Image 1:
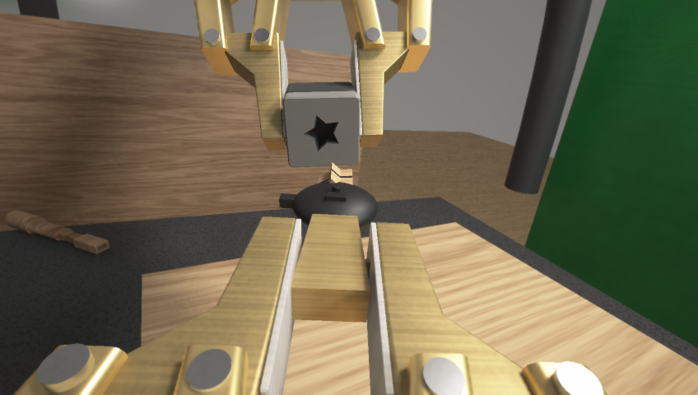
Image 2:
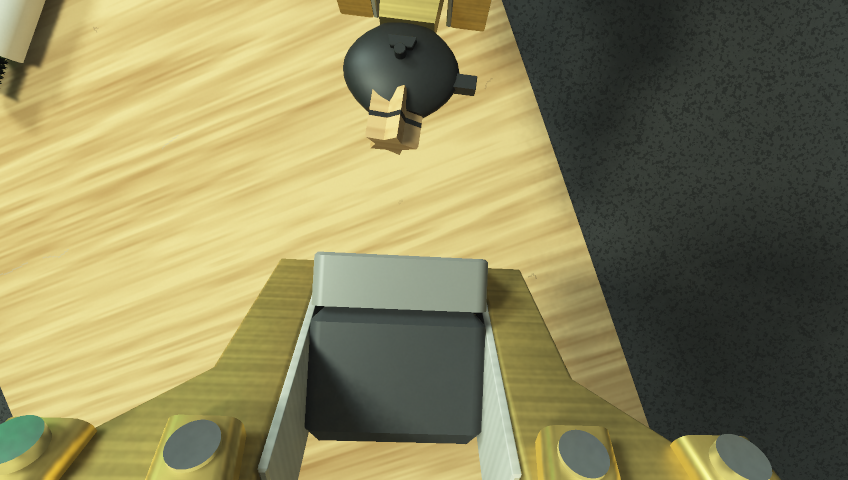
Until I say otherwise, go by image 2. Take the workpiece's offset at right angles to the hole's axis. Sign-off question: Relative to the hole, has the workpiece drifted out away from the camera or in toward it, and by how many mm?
Out away from the camera, 6.2 mm
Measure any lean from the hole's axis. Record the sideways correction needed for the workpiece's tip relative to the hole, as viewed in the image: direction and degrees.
Right, 5°
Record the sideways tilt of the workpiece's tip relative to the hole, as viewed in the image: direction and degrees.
Left, 5°
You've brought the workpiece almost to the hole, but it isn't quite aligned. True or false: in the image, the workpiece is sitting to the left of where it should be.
True
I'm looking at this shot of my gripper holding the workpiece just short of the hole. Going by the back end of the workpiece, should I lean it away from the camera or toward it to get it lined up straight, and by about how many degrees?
Toward the camera, 4°
